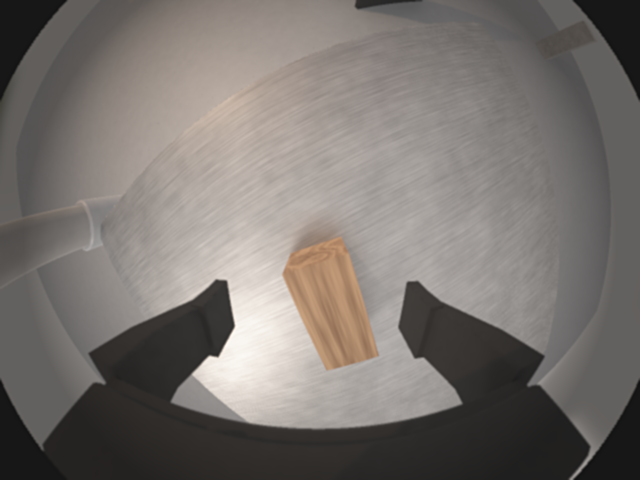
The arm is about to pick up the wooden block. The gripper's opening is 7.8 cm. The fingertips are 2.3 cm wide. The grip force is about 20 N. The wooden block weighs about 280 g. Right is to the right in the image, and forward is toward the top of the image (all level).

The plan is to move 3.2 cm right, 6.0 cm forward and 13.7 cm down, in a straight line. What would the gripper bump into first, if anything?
Nothing

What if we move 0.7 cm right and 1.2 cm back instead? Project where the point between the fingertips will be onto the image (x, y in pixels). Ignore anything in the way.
(331, 329)

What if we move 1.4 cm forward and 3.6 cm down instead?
(316, 254)

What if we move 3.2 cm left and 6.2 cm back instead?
(263, 390)

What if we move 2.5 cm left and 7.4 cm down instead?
(283, 257)

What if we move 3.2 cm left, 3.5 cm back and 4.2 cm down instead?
(271, 318)

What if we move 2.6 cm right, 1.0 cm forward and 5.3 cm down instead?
(356, 252)

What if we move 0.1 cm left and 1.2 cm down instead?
(314, 295)
